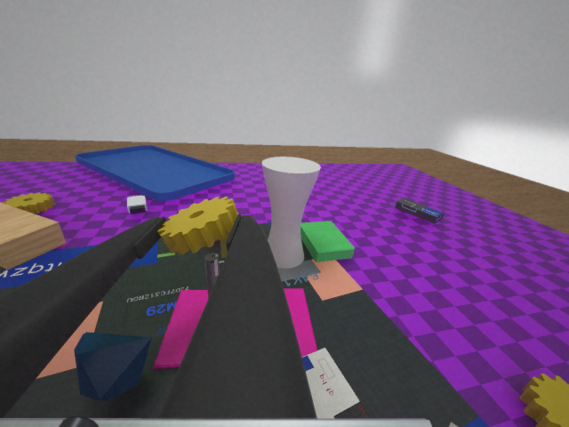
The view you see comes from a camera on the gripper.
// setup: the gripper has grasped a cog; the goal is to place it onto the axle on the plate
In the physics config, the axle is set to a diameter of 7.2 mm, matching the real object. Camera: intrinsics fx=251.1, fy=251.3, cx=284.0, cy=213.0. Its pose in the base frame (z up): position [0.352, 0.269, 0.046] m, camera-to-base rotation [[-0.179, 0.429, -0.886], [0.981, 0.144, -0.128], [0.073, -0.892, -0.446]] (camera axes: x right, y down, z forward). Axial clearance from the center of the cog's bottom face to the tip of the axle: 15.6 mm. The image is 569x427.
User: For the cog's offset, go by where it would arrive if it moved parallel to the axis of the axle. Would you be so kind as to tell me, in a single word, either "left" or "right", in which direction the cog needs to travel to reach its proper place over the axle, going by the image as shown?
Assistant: right
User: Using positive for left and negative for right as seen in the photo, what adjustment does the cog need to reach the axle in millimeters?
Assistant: -2.4 mm
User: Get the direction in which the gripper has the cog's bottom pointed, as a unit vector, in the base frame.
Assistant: [-0.06, 0.34, -0.94]
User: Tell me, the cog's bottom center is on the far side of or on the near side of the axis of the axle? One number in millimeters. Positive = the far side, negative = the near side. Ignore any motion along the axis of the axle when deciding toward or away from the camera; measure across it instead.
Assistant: 0.9
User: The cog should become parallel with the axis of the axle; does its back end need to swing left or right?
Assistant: right
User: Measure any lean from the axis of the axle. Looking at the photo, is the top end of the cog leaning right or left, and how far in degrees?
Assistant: Left, 19°
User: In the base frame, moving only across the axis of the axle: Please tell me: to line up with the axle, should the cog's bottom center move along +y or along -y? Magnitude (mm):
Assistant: +y, 2.5 mm
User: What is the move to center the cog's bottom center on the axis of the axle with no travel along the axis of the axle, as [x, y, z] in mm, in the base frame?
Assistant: [-0.3, 2.5, 0.0]
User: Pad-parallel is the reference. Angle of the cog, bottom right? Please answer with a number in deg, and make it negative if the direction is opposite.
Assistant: 13
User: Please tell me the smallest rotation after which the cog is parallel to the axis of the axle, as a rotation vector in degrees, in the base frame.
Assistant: [-20, -4, 0]
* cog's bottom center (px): [205, 231]
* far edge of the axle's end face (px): [211, 252]
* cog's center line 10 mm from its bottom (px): [196, 214]
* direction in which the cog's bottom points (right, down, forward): [0.27, 0.86, 0.43]
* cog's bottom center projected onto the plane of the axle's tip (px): [207, 256]
